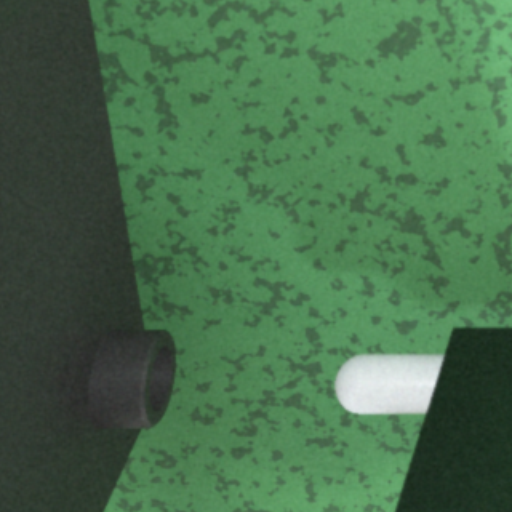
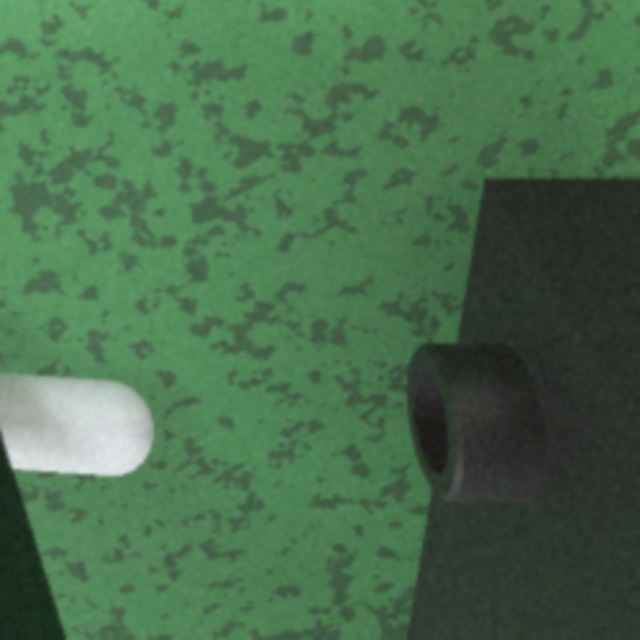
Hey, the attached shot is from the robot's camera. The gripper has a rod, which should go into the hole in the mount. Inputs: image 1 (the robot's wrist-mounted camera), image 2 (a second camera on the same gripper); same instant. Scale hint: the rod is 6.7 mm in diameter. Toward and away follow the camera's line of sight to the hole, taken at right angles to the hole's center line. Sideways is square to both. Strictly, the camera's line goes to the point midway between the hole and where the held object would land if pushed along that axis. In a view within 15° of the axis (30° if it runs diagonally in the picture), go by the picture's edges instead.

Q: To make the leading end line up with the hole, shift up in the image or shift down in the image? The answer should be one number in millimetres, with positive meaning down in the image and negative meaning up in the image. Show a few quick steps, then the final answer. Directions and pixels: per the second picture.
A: Leading end at (152, 430), hole at (430, 420)
Gap along the axis ≈ 22.1 mm
Pushed straight in, it lands at (434, 430)
Its miss has a component of 9.5 px down in the image
Scale that way ≈ 14.23 px/mm
Offset = 9.5 / 14.23 = 0.7 mm
So: -0.7
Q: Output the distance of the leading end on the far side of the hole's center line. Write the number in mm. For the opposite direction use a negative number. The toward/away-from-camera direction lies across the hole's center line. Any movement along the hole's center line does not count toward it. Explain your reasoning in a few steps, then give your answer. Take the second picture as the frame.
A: The second picture: leading end at (152, 430), hole at (430, 420)
The first picture: leading end at (335, 383), hole at (161, 378)
Let g be the gap along the axis, d the offset away from the second picture's camera, and s the offset downward in the second picture
s ≈ 0.7 mm
In the second picture it looks 20.8 mm out along the axis: 0.95 g + 0.32 d = 20.8
In the first picture it looks 0.6 mm across the axis (down is positive): -1.0 d + 0.01 s = 0.6
Solving: g = 22.1 mm, d = -0.6 mm
So: -0.6
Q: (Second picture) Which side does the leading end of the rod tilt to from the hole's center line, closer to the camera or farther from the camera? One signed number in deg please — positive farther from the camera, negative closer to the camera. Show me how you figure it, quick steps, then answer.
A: Leading end at (152, 430)
10 mm back along its center line: (24, 421)
If it were straight, that would be at (24, 430)
The difference has a component of 0.0 px farther from the camera
At about 1.19 px/mm, that's 0.0 / 1.19 = 0.0 mm
Its back end leans asin(0.0 / 10) = 0° that way
So: 0
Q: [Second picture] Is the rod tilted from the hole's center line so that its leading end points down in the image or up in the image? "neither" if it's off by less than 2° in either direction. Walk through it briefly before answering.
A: Leading end at (152, 430)
10 mm back along its center line: (24, 421)
If it were straight, that would be at (24, 430)
The difference has a component of 8.6 px up in the image
At about 14.13 px/mm, that's 8.6 / 14.13 = 0.6 mm
Its back end leans asin(0.6 / 10) = 3° that way, so its leading end points down in the image
So: down
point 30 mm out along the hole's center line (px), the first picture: (399, 378)
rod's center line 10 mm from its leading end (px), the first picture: (416, 383)
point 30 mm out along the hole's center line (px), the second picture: (50, 420)
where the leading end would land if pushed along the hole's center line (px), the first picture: (158, 383)
